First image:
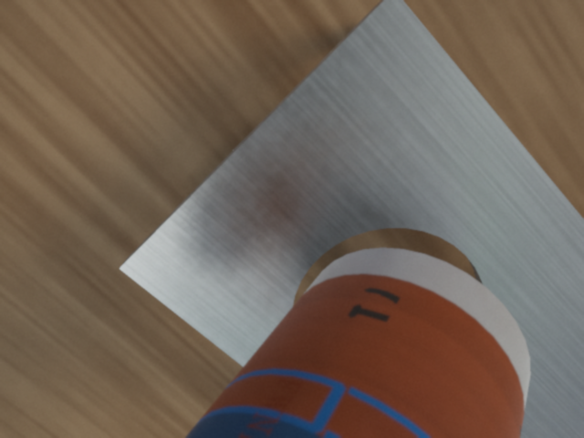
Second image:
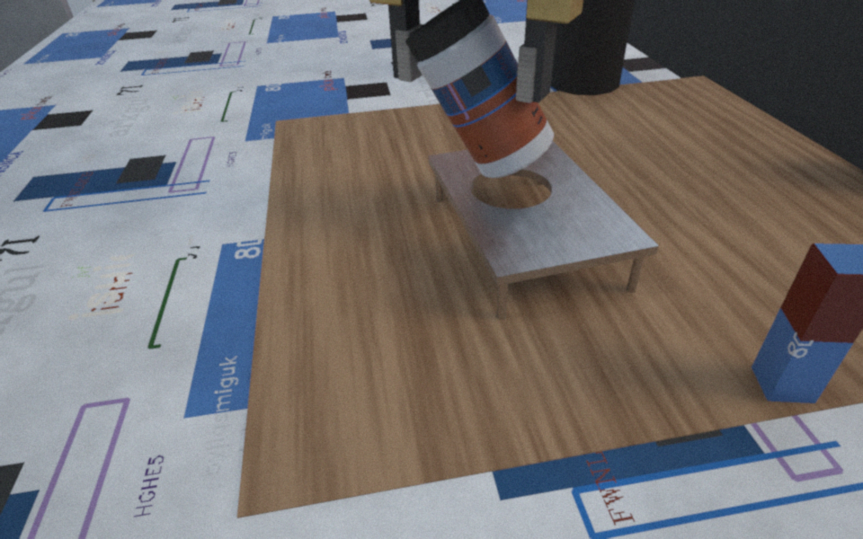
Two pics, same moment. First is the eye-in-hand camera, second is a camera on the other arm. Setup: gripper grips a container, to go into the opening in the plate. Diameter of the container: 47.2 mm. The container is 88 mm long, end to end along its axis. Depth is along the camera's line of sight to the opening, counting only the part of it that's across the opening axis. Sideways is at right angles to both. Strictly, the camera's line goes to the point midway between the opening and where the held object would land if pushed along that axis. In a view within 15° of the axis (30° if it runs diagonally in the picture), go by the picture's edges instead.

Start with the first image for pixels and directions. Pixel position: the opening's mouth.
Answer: (388, 317)
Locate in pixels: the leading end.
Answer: (410, 339)
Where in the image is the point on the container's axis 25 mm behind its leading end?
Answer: (366, 430)
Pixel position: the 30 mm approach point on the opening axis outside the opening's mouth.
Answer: (417, 401)
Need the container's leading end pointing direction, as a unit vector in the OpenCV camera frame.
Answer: [0.48, -0.45, 0.75]
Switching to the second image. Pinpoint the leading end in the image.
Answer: (518, 155)
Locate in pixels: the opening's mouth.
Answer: (510, 187)
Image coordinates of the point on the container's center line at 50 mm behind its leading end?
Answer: (476, 81)
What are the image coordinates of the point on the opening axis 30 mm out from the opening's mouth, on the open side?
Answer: (513, 141)
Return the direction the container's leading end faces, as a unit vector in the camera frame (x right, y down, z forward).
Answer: [0.53, 0.73, 0.43]
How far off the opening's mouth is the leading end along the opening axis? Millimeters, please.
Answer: 18.4 mm
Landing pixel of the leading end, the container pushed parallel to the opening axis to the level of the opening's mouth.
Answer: (516, 182)
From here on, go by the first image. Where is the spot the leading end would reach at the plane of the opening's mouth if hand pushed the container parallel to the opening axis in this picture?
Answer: (393, 295)
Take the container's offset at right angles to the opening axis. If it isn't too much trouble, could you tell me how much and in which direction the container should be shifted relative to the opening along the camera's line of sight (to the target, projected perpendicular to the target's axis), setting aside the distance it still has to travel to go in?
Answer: 5.7 mm away from the camera
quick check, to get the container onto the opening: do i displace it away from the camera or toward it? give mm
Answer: away from the camera, 5.7 mm
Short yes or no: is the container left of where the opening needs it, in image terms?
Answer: No
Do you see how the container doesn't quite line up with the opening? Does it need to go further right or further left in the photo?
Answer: It needs to go further left.
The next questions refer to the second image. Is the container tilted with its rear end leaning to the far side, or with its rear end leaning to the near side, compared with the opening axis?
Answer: Far side
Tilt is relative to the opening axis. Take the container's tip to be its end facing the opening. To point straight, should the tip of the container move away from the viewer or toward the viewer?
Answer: away
